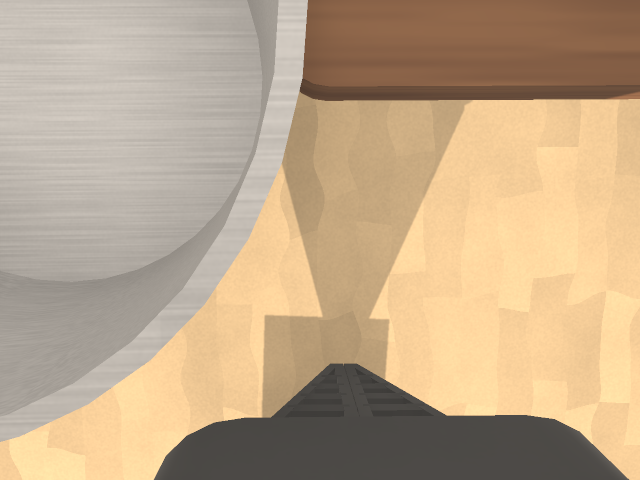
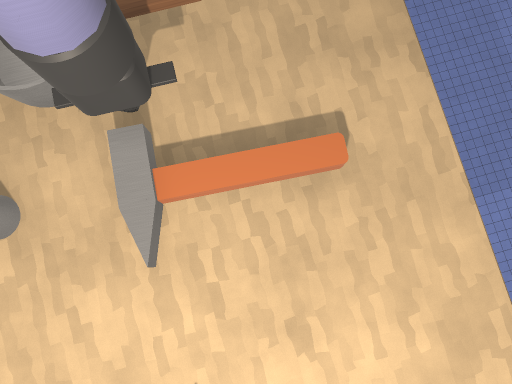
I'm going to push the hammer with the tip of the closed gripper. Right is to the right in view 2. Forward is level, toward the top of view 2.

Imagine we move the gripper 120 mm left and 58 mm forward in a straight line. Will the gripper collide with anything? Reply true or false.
true
